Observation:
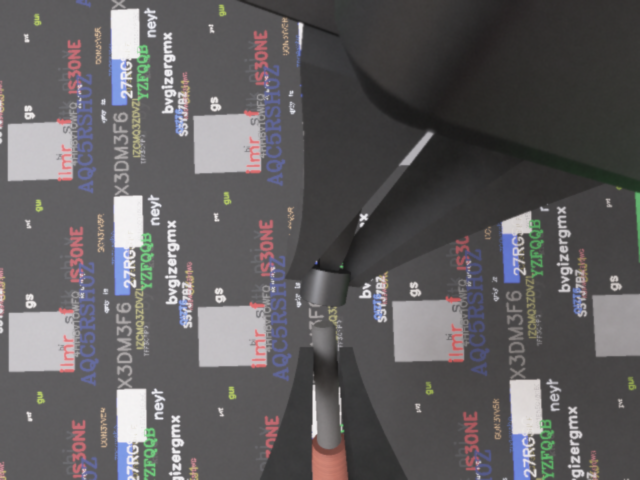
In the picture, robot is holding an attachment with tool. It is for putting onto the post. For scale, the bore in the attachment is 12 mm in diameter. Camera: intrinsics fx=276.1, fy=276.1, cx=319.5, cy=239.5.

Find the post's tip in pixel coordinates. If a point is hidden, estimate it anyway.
[323, 324]
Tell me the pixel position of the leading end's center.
[322, 299]
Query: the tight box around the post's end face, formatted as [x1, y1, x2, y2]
[313, 320, 333, 327]
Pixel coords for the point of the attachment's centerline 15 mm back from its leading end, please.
[329, 257]
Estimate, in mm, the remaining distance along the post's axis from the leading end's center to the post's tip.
18.5 mm
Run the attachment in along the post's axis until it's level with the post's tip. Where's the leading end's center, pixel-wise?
[324, 350]
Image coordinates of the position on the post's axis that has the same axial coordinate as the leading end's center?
[321, 283]
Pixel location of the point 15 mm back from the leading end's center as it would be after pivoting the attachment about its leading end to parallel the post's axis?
[320, 256]
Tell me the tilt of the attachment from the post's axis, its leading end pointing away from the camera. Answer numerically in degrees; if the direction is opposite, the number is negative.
0
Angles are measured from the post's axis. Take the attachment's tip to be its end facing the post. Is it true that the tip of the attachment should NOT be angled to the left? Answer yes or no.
yes
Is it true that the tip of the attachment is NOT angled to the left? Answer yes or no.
no
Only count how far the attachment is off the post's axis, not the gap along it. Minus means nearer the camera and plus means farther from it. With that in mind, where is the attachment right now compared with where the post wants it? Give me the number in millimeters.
-26.1 mm
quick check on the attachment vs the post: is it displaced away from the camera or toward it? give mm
toward the camera, 26.1 mm
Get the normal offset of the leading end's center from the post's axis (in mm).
26.1 mm
